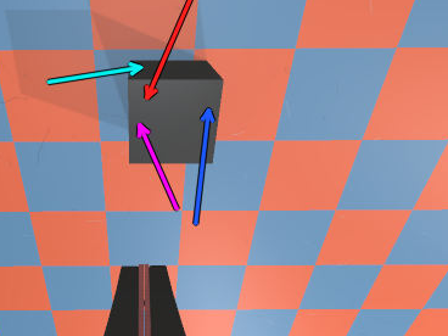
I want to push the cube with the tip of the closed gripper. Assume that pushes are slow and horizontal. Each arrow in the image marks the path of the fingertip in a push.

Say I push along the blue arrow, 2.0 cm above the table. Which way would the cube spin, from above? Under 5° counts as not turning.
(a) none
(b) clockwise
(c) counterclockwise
c
